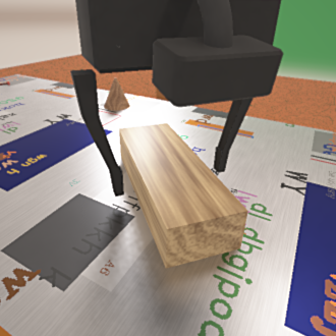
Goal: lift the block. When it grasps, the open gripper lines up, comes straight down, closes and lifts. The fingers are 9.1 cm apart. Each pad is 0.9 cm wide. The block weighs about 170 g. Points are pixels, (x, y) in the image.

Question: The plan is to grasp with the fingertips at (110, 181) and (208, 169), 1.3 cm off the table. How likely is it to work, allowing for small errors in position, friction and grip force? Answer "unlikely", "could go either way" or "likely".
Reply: likely
